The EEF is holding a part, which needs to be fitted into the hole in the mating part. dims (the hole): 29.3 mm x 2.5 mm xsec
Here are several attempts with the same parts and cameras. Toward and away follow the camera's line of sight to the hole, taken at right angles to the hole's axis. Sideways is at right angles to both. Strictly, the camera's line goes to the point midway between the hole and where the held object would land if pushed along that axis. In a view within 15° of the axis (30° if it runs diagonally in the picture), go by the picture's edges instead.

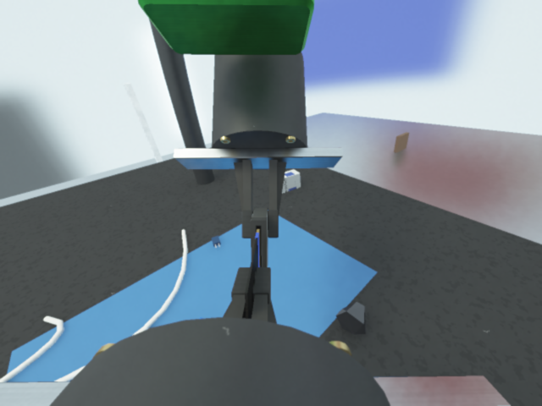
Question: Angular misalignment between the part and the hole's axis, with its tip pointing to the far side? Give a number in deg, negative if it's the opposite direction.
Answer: 0.0
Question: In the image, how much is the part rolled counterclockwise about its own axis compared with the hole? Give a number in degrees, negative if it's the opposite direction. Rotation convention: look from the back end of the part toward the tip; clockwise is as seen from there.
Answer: 0.0

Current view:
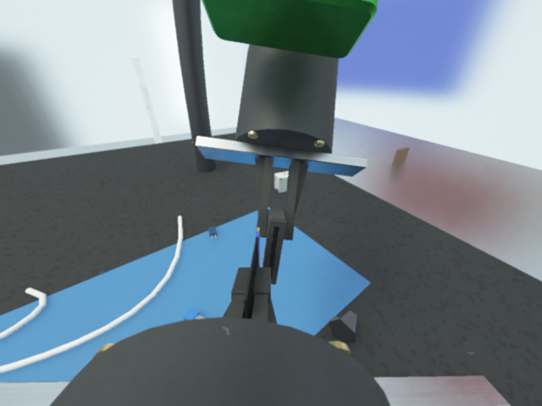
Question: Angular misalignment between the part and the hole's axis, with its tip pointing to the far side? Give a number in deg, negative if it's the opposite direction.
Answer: -2.6
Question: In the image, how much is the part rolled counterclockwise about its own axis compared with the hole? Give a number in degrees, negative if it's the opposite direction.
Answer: 7.7

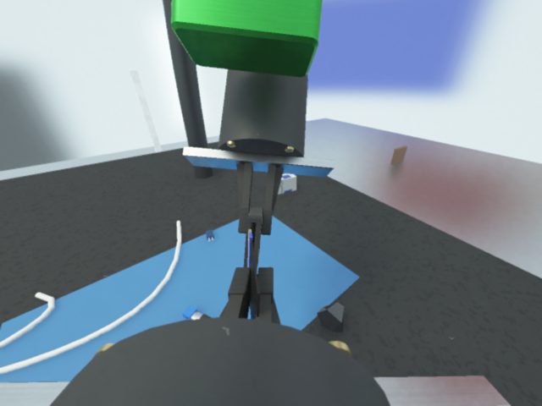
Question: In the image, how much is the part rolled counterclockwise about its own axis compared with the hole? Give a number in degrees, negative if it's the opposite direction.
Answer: 2.9

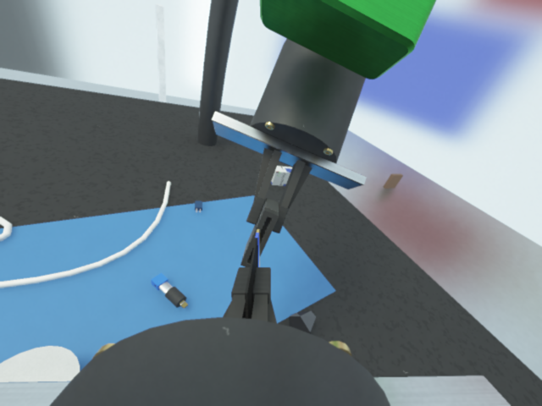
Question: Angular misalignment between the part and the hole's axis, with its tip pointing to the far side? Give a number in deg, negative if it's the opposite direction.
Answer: 3.2
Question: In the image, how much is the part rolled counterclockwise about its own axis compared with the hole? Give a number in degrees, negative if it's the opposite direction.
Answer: 23.0

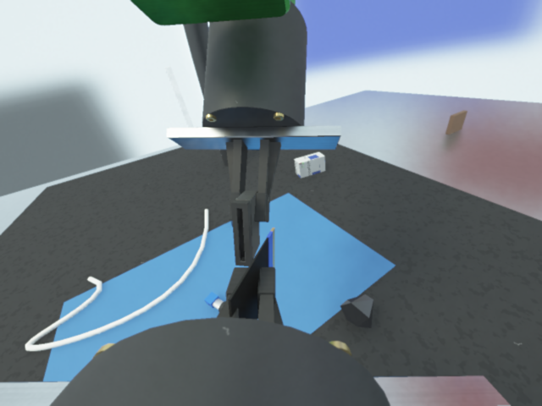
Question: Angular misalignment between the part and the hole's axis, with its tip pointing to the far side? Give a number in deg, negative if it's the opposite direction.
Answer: -2.3
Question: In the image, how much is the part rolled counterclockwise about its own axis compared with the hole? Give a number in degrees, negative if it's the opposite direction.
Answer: 0.0

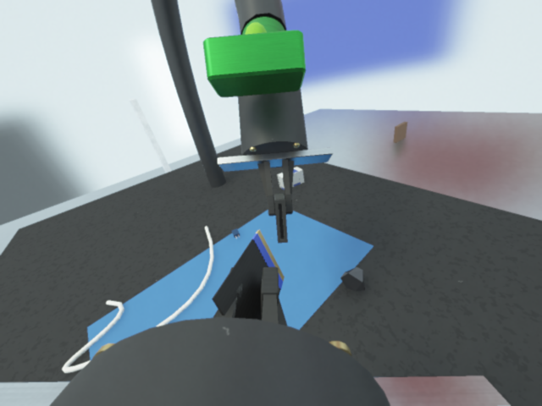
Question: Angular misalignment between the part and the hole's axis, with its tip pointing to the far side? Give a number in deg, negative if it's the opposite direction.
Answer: -2.3
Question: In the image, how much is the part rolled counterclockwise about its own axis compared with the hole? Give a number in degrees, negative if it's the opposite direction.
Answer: 21.7

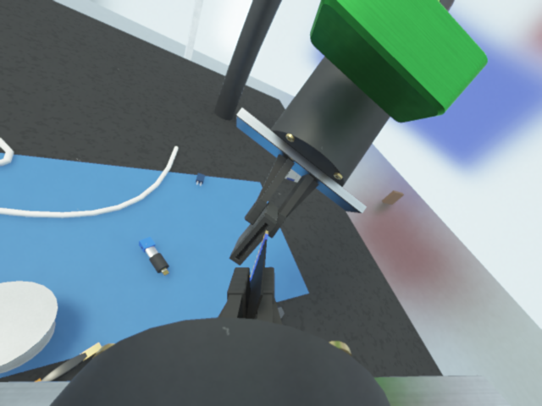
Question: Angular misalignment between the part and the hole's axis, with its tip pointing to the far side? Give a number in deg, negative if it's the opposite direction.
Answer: 7.6
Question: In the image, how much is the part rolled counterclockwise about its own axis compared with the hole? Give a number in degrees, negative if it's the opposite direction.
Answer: 19.6

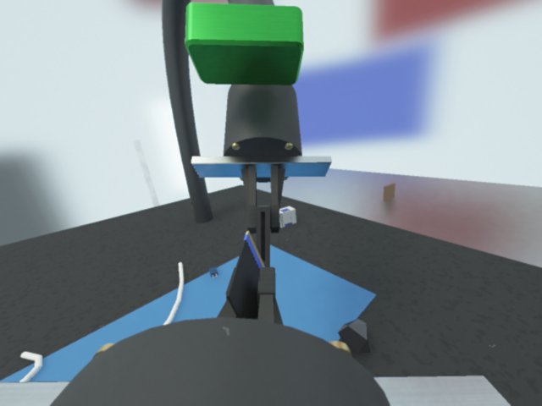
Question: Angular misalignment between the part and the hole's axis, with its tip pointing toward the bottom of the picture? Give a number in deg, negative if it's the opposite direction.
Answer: -13.4
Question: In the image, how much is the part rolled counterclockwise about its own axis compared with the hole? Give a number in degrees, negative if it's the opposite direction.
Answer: 21.6
